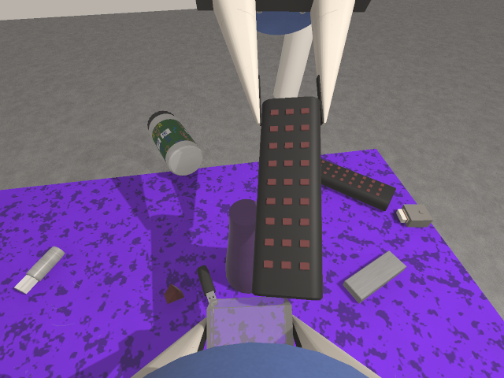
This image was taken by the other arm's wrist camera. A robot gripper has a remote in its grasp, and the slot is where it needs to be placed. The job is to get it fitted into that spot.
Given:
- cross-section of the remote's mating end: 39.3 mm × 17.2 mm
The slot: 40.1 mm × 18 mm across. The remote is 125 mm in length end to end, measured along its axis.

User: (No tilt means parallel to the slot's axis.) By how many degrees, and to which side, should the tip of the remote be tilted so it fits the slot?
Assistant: 5° to the right
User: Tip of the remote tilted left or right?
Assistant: Left
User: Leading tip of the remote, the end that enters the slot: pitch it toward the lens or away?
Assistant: Away
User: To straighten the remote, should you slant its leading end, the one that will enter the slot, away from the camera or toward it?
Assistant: away
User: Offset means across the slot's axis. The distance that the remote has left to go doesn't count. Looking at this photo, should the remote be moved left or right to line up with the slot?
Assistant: It should be moved left.
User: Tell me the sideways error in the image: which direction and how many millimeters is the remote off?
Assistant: Right, 21.4 mm
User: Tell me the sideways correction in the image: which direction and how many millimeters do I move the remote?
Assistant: Left, 21.4 mm
